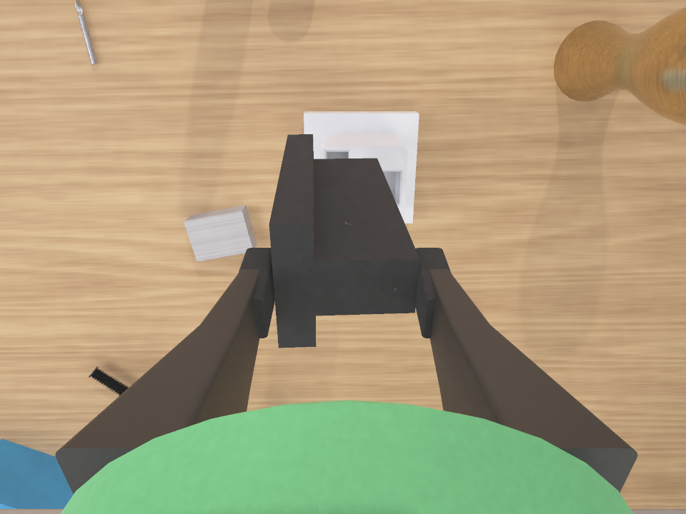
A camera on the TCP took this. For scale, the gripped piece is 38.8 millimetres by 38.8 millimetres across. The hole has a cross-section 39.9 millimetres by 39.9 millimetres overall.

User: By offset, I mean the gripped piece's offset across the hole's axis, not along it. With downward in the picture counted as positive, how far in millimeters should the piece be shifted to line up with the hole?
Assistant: +16 mm
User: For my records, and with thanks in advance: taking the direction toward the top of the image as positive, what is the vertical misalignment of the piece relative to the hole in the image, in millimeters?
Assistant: +16 mm
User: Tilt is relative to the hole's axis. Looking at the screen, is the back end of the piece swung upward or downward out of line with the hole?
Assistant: downward
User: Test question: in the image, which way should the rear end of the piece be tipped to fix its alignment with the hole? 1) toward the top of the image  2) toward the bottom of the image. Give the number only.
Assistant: 1
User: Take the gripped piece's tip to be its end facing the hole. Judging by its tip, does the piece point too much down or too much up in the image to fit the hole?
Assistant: up
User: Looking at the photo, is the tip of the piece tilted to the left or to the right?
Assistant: To the left.
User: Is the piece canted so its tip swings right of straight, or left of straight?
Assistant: Left
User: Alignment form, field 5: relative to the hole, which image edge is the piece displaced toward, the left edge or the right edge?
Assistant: Left edge
